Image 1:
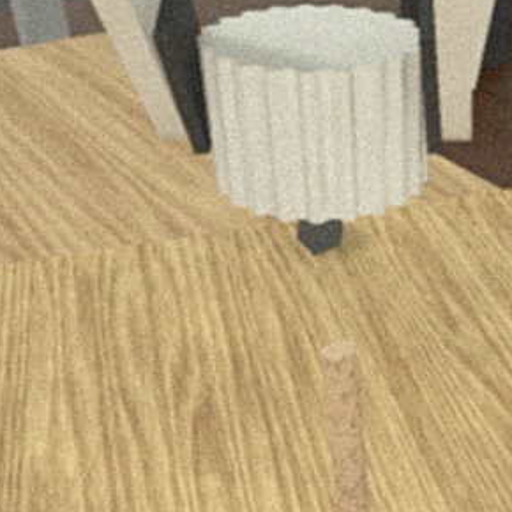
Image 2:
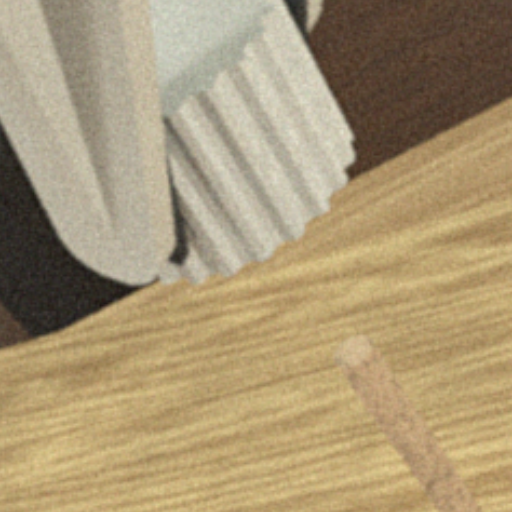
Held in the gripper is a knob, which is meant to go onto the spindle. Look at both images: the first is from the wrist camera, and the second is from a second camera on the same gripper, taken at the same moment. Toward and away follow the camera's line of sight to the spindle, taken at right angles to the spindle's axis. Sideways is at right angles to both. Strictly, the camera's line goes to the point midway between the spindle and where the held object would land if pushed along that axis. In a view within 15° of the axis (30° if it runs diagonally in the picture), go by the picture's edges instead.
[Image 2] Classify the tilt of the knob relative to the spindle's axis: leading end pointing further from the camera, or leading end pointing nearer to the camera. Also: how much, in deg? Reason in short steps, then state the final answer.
If it were straight, the knob would be seen about 60° from end-on
It's seen about 60° from end-on
Its top leans 60 - 60 = 0°
Answer: 0°
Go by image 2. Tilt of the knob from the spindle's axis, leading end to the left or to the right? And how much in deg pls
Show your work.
Leading end at (239, 194)
10 mm back along its center line: (196, 124)
If it were straight, that would be at (194, 127)
The difference has a component of 3.1 px to the right
At about 9.11 px/mm, that's 3.1 / 9.11 = 0.3 mm
Its top leans asin(0.3 / 10) = 2° that way, so its leading end points to the left
Answer: left, 2°
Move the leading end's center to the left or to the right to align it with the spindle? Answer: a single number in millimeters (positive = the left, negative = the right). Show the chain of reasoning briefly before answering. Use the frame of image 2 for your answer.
Leading end at (239, 194), spindle at (351, 349)
Gap along the axis ≈ 27.6 mm
Pushed straight on, it lands at (345, 349)
Its miss has a component of 5.4 px to the left
Scale that way ≈ 7.65 px/mm
Offset = 5.4 / 7.65 = 0.7 mm
Answer: -0.7
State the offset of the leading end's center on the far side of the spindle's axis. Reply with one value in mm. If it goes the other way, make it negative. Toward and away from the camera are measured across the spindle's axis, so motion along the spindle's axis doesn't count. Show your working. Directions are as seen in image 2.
Image 2: leading end at (239, 194), spindle at (351, 349)
Image 1: leading end at (323, 176), spindle at (338, 347)
Let g be the gap along the axis, d the offset away from image 2's camera, and s the offset to the right in image 2
s ≈ -0.7 mm
In image 2 it looks 22.0 mm out along the axis: 0.78 g + 0.63 d = 22.0
In image 1 it looks 0.2 mm across the axis (right is positive): 0.77 d + 0.63 s = 0.2
Solving: g = 27.5 mm, d = 0.8 mm
Answer: +0.8
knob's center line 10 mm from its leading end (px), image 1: (318, 107)
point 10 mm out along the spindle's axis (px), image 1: (332, 290)
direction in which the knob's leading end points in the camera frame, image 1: [-0.03, 0.81, 0.58]
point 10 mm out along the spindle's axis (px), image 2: (316, 297)
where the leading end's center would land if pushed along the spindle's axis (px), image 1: (339, 343)
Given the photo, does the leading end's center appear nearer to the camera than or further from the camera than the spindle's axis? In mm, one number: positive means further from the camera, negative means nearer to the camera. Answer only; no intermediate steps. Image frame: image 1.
+1.1
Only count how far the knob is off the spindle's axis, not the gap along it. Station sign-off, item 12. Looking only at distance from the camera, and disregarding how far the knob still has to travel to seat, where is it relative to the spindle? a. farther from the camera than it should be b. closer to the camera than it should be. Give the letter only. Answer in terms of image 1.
a
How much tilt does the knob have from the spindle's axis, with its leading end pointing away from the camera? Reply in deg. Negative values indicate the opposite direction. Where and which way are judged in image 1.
+1
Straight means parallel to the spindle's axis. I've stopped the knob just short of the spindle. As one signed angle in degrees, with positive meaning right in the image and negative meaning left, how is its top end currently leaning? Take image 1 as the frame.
2°
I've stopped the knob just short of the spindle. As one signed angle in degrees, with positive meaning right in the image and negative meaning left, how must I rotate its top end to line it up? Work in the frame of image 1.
-2°
